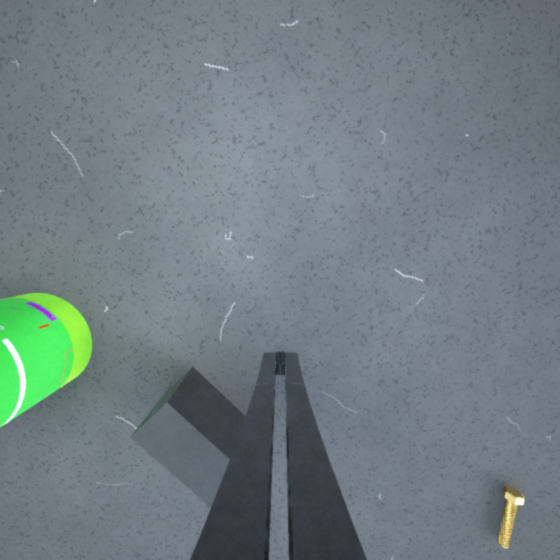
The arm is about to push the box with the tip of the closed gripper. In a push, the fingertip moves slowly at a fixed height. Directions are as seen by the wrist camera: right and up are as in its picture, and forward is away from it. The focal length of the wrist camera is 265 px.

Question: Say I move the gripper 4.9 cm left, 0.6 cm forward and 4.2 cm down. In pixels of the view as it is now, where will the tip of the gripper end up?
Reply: (193, 427)

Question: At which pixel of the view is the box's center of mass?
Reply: (206, 435)

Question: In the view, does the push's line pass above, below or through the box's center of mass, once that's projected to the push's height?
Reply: Above it

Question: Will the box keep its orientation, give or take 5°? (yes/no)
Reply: no
